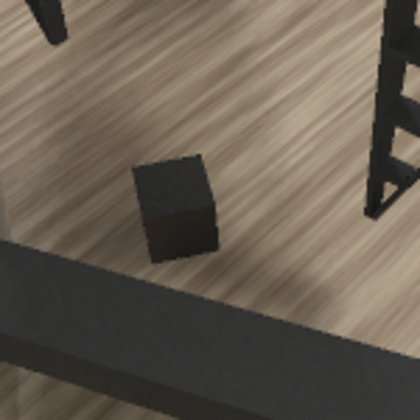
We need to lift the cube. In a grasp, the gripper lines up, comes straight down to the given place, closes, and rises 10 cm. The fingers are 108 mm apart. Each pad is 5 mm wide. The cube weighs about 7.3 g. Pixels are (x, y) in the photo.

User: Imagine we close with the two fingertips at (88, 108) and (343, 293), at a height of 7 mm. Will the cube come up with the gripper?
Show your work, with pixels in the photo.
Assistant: Way in: clear.
The fingers overlap it by 13 mm from their tips.
They meet a corner or a slope.
That's too steep for friction to hold.
Answer: No.
